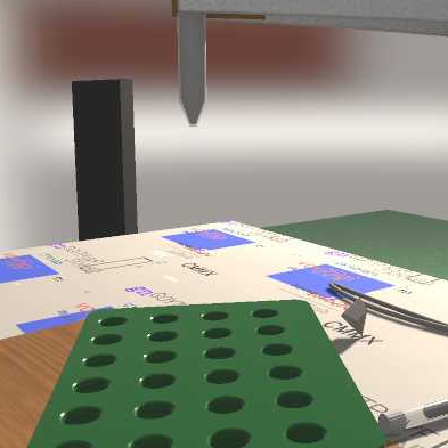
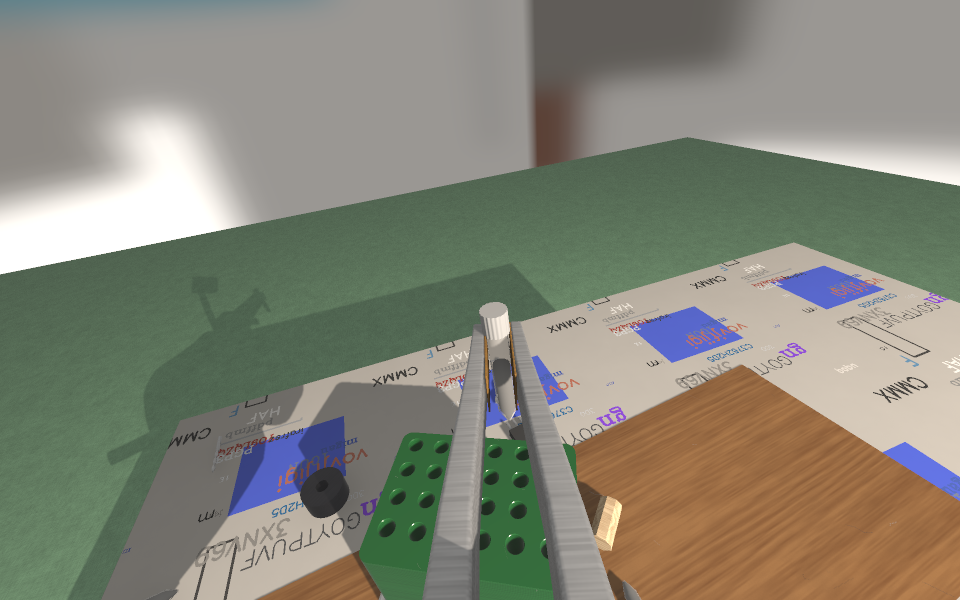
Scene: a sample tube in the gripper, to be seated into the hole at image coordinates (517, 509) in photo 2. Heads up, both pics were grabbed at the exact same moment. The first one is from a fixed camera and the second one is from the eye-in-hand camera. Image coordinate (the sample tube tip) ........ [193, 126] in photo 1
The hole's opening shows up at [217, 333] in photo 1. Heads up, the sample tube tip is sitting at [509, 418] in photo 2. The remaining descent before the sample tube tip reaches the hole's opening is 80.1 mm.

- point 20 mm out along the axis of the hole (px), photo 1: [216, 282]
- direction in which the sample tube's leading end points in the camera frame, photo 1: [-0.01, 0.99, 0.16]
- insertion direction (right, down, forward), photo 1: [0.00, 0.99, 0.13]
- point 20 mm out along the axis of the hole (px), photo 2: [516, 492]
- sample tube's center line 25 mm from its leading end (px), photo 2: [504, 386]
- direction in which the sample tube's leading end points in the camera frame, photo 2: [0.14, 0.82, 0.55]
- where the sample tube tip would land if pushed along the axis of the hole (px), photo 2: [516, 498]
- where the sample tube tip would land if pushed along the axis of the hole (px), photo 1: [198, 335]
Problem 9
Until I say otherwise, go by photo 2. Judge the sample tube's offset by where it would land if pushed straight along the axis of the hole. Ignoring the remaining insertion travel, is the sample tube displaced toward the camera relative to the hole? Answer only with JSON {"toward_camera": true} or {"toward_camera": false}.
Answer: {"toward_camera": false}
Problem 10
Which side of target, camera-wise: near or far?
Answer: Far.
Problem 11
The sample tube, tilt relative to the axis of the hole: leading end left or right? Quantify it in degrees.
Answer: 2° right
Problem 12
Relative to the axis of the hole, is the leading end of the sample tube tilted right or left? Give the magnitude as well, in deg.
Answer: 2° right
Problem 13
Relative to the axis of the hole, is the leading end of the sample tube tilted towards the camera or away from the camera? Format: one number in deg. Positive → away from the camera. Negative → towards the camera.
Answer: 0
